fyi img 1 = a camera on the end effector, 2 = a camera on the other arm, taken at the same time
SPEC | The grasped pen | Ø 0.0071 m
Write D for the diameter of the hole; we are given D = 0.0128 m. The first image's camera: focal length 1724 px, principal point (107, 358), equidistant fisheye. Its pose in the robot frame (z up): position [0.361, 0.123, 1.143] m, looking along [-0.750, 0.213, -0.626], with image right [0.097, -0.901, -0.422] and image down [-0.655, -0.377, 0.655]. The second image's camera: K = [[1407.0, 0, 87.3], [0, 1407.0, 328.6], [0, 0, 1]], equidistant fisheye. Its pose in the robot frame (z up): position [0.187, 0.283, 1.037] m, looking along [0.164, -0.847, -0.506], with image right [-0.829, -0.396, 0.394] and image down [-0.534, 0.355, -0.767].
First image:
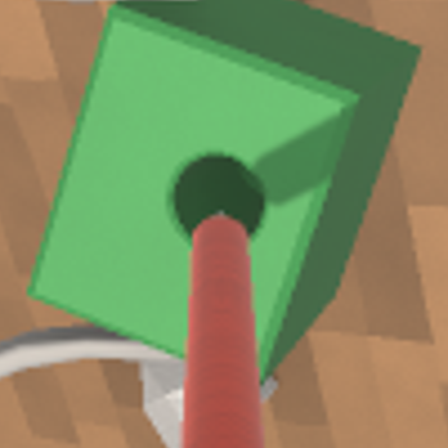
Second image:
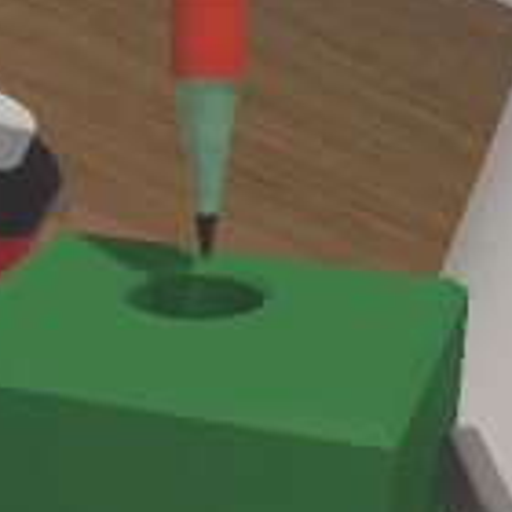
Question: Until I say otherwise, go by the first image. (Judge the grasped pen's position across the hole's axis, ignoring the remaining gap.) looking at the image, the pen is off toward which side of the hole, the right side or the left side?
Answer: the right side
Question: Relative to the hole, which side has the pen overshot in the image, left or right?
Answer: Right
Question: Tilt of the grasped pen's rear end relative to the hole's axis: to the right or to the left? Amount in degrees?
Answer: 16 degrees right
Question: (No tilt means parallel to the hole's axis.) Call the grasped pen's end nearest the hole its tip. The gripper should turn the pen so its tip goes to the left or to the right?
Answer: So the tip goes to the right.
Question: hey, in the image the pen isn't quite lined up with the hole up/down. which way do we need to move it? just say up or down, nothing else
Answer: up
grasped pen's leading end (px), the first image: (219, 214)
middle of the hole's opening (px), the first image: (216, 202)
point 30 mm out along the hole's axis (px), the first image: (147, 255)
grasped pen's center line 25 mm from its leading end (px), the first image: (220, 260)
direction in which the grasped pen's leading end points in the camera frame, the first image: [0.06, -0.30, 0.95]
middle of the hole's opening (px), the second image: (195, 290)
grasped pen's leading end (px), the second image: (205, 258)
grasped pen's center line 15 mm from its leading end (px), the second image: (207, 97)
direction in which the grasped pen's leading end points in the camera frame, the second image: [0.00, 0.99, 0.11]
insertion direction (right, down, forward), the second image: [0.02, 0.93, 0.38]
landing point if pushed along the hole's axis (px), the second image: (205, 286)
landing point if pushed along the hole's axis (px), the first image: (225, 209)
